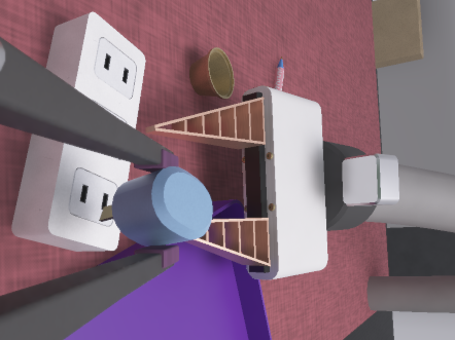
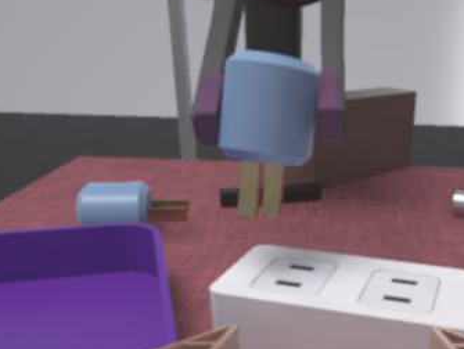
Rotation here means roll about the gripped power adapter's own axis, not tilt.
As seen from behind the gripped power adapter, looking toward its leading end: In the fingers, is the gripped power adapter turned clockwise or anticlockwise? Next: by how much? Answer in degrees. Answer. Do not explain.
27 degrees clockwise
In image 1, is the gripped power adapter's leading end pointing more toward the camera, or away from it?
away
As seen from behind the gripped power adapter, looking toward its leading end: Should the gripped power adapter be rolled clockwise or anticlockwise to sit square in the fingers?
anticlockwise
